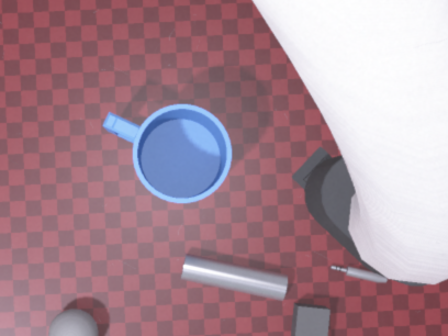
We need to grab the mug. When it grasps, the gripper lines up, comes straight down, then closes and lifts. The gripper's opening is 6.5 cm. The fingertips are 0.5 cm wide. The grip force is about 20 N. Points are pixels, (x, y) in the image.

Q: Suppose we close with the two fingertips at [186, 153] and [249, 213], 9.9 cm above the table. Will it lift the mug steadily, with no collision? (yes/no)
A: no
